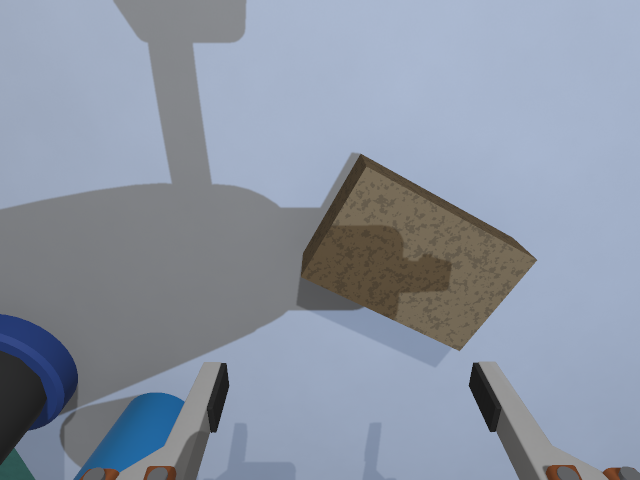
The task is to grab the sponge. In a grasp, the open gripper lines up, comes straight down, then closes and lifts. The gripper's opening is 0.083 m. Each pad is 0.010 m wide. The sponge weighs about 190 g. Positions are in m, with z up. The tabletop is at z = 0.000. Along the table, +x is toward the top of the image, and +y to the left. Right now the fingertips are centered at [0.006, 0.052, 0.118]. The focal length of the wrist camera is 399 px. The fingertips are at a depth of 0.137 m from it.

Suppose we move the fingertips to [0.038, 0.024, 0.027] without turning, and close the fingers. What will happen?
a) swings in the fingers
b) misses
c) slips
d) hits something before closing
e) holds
c
